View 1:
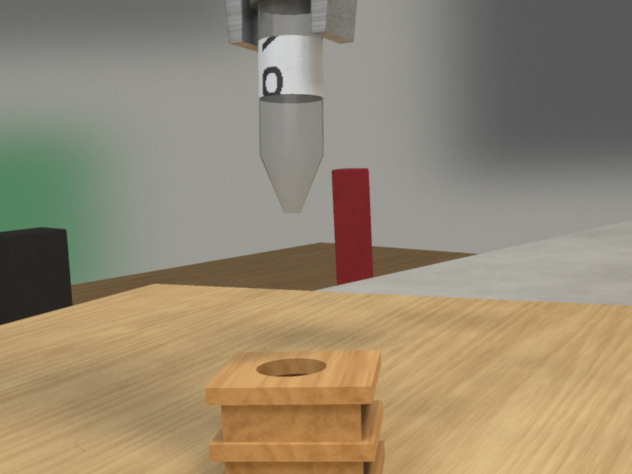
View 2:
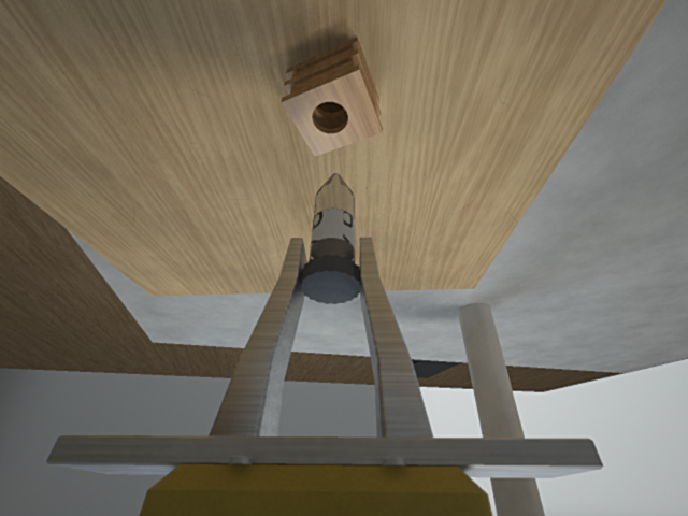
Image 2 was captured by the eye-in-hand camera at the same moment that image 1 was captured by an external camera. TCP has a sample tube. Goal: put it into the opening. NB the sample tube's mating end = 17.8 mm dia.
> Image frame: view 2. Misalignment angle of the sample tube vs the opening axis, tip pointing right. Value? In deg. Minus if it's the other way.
1
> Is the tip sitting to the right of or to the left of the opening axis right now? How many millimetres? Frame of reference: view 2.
3.6 mm right
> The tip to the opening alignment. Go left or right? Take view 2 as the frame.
Left
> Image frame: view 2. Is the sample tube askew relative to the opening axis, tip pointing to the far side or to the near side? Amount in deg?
6° to the far side
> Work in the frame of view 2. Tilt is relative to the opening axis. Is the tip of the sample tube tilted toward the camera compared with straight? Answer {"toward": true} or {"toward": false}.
{"toward": false}
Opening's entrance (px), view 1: (291, 367)
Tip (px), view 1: (292, 213)
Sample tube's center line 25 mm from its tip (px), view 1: (291, 122)
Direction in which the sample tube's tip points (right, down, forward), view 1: [0.01, 1.00, 0.01]
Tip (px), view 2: (336, 176)
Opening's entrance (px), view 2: (330, 118)
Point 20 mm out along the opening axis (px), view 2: (329, 142)
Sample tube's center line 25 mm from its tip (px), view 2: (334, 213)
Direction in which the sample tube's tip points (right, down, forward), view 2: [0.01, -0.78, 0.63]
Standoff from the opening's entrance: 44.2 mm
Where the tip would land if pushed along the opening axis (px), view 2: (336, 120)
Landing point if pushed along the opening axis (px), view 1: (300, 369)
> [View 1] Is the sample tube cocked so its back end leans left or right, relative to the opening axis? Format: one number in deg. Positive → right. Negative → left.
2
